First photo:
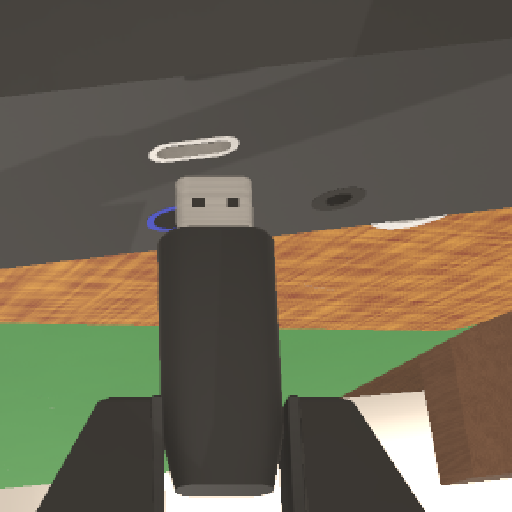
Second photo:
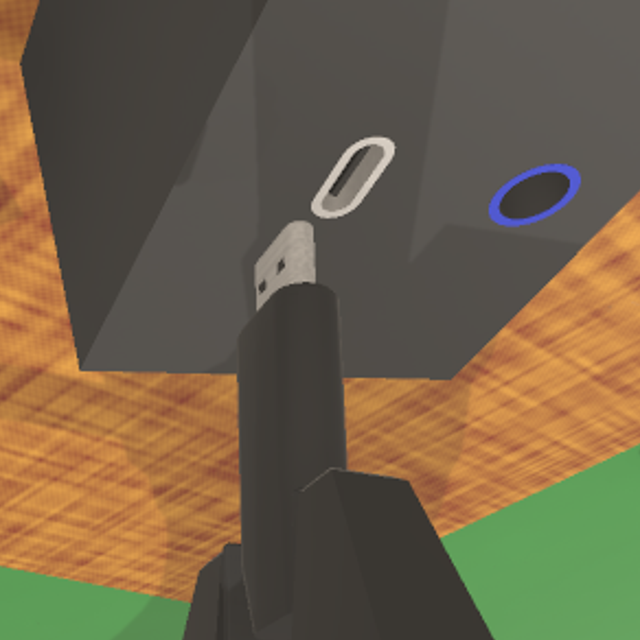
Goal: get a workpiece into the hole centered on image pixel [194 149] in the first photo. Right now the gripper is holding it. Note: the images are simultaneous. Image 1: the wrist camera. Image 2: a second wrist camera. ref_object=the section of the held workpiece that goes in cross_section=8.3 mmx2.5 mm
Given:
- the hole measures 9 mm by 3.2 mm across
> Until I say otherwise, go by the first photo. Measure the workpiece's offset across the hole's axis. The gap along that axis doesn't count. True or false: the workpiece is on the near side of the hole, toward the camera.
True

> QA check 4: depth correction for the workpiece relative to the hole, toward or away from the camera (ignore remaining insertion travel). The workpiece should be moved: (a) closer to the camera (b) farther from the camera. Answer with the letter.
b

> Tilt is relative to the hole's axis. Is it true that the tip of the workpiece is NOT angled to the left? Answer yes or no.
yes

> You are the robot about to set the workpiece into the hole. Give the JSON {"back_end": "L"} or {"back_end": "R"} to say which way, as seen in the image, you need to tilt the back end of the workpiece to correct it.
{"back_end": "R"}

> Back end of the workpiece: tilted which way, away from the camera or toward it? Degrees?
Toward the camera, 10°

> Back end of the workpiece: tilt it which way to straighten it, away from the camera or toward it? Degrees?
Away from the camera, 10°

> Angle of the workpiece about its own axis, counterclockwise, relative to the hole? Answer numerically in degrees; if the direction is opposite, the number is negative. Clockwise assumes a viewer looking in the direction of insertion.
0

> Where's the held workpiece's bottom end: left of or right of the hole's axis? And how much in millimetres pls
Right, 1.6 mm

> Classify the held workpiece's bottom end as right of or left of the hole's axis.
Right
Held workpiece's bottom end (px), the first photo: [213, 181]
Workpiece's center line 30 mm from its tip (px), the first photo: [222, 445]
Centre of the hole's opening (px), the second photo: [352, 178]
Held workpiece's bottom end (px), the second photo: [283, 245]
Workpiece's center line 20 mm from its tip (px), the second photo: [291, 456]
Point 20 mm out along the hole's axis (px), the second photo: [407, 363]
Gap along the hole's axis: 8.2 mm
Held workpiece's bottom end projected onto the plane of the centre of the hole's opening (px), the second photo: [263, 170]
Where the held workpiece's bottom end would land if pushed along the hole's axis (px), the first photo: [202, 110]

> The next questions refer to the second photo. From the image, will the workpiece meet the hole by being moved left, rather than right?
No
